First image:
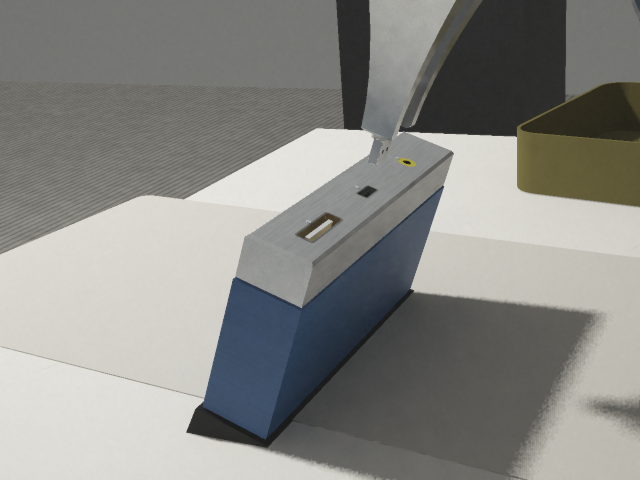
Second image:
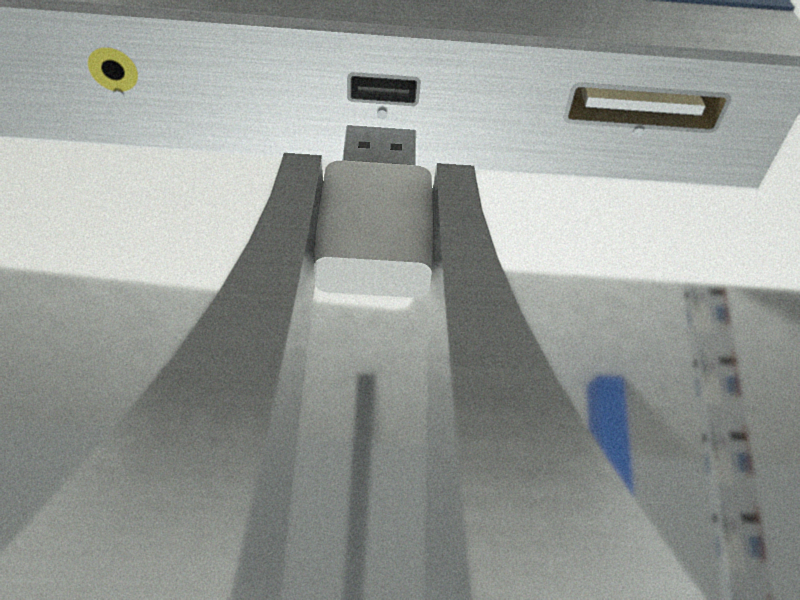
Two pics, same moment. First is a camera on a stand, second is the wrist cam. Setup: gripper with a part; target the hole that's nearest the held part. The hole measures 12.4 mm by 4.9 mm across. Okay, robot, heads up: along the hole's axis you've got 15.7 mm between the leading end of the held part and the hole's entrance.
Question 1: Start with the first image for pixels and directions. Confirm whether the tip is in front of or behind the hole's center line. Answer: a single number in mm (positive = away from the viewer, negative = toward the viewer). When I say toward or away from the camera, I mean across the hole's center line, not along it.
-0.1
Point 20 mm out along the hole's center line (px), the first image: (379, 151)
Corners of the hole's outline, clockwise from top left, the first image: (357, 193), (367, 185), (377, 189), (366, 197)
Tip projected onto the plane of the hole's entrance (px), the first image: (367, 191)
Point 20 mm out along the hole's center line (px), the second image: (379, 152)
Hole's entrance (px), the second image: (383, 89)
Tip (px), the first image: (376, 160)
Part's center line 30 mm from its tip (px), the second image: (373, 257)
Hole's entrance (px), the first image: (367, 191)
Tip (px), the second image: (380, 137)
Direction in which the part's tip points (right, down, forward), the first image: [-0.24, 0.86, 0.45]
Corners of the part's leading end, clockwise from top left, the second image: (346, 123), (416, 128), (414, 150), (345, 146)
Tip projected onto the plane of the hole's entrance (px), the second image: (383, 88)
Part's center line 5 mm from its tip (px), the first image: (379, 150)
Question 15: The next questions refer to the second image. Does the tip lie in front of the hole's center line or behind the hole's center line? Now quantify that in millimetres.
In front, 0.1 mm
